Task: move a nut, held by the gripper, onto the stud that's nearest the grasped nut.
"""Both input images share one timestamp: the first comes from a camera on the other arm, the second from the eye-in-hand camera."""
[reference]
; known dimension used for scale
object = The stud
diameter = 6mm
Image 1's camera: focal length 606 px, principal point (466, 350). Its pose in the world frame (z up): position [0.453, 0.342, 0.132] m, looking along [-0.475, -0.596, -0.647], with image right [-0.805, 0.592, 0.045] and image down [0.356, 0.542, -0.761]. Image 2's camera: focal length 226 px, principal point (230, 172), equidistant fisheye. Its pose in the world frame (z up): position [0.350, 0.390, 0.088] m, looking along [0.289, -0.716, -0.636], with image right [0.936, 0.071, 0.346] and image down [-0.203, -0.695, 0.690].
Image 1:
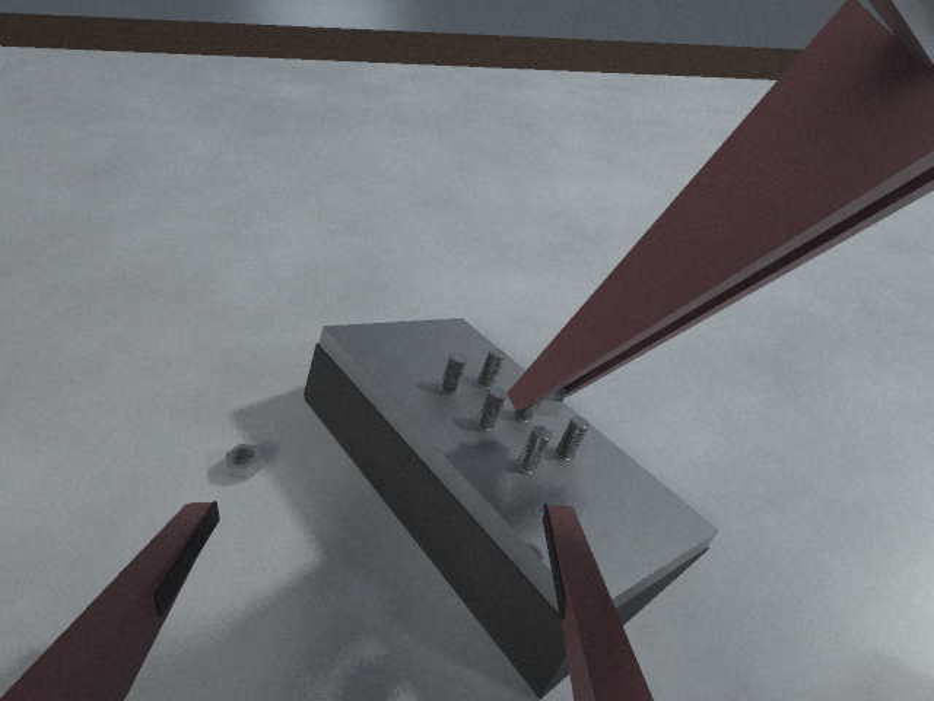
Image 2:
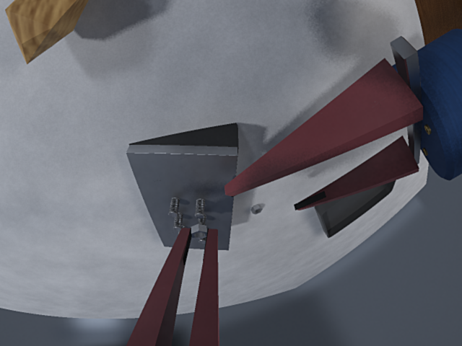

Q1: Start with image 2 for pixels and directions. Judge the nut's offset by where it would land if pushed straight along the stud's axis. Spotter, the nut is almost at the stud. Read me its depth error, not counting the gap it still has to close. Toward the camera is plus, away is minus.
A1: -3.8 mm
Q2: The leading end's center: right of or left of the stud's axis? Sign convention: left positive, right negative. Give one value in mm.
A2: -0.6
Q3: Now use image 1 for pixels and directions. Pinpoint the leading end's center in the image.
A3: (542, 404)
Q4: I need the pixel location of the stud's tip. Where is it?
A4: (543, 431)
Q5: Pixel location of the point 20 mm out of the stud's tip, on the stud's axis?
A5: (572, 370)
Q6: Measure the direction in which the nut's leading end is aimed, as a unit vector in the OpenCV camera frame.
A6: [-0.22, 0.82, 0.53]
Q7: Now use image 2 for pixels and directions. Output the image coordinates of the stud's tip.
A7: (199, 216)
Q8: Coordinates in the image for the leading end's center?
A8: (199, 228)
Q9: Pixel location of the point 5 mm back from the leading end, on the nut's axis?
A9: (199, 234)
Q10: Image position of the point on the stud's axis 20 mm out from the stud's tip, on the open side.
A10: (196, 244)
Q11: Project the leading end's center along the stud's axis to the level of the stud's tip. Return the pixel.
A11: (199, 219)
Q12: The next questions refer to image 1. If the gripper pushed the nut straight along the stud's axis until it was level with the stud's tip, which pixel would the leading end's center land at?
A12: (533, 423)
